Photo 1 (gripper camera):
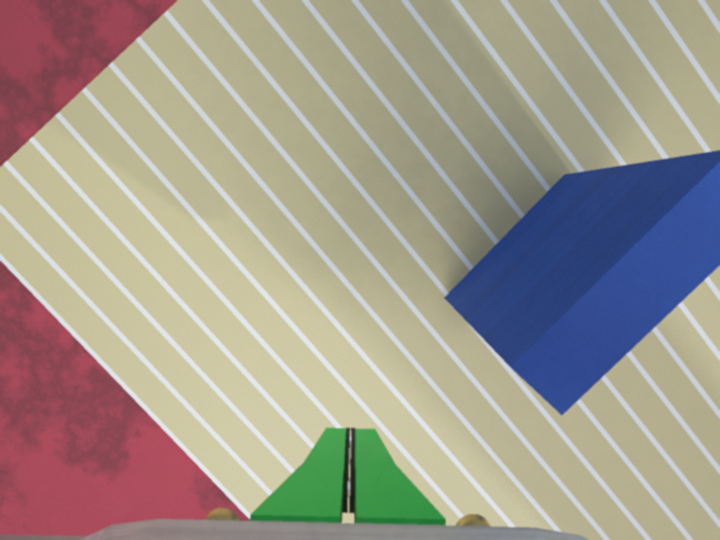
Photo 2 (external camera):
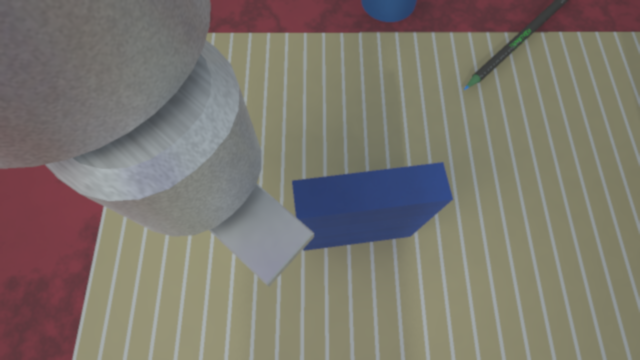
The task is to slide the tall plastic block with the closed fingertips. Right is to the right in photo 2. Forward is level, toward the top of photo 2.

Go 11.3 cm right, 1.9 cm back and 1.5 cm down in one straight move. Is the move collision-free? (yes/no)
no
